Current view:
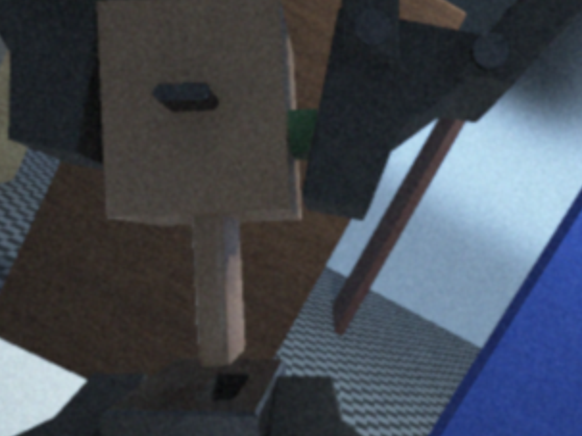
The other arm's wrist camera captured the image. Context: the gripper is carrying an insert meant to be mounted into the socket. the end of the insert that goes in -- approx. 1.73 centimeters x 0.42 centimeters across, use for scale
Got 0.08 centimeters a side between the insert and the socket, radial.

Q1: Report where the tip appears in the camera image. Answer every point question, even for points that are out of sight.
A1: [223, 357]
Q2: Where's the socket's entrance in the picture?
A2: [224, 385]
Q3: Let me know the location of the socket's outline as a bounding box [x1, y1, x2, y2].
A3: [191, 372, 252, 400]
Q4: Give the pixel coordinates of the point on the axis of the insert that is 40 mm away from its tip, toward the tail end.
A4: [210, 84]
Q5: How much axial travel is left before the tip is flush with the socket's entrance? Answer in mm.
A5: 4.8 mm
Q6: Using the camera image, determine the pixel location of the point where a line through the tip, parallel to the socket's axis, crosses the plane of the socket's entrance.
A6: [223, 389]
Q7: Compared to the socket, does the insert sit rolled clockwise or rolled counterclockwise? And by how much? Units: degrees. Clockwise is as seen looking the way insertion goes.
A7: counterclockwise, 1°
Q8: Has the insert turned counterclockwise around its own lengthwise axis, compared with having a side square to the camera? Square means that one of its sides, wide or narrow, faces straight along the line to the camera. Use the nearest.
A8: no
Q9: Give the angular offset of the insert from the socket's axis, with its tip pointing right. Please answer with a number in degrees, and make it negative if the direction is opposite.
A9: +3
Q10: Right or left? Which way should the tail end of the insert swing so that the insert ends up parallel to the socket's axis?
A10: right
